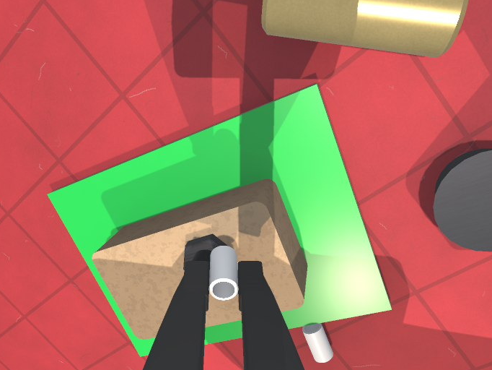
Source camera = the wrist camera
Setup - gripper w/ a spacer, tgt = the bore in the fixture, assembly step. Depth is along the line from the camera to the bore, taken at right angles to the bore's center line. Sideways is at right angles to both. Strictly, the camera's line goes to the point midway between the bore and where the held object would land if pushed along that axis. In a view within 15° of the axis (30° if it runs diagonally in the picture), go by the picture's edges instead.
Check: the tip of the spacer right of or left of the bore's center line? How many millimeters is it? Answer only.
Right, 4.7 mm
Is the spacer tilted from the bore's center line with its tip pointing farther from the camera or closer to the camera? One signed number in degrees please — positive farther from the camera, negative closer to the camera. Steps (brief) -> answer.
Tip at [223, 256]
10 mm back along its center line: [223, 272]
If it were straight, that would be at [217, 268]
The difference has a component of 1.0 px farther from the camera
At about 2.16 px/mm, that's 1.0 / 2.16 = 0.5 mm
Its rear end leans asin(0.5 / 10) = 3° that way, so its tip points closer to the camera
Answer: -3
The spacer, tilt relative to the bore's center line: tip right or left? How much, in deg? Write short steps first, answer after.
Tip at [223, 256]
10 mm back along its center line: [223, 272]
If it were straight, that would be at [217, 268]
The difference has a component of 7.3 px right
At about 2.59 px/mm, that's 7.3 / 2.59 = 2.8 mm
Its rear end leans asin(2.8 / 10) = 16° that way, so its tip points left
Answer: Left, 16°
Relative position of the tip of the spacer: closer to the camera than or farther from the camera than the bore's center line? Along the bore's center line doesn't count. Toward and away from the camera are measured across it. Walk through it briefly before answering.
Tip at [223, 256], bore at [206, 263]
Gap along the axis ≈ 4.8 mm
Pushed straight in, it lands at [226, 250]
Its miss has a component of 20.5 px closer to the camera
Scale that way ≈ 1.99 px/mm
Offset = 20.5 / 1.99 = 10.3 mm
Answer: Closer
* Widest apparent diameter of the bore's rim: 31 px
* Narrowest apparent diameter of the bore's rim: 26 px
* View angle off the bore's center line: 34°
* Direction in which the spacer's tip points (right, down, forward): [0.00, -0.54, 0.84]
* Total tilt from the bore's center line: 16°
